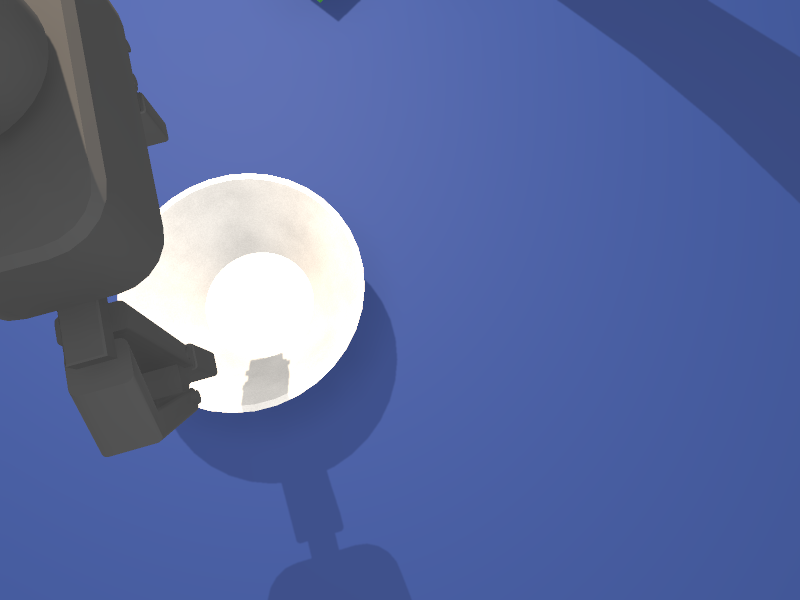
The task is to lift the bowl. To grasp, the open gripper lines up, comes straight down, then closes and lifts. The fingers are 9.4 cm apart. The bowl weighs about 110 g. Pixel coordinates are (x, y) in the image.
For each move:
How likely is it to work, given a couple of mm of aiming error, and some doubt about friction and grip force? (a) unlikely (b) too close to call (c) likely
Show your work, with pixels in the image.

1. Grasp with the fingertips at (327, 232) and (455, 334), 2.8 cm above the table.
Way in: a finger hits the bowl at (331, 211).
Answer: a
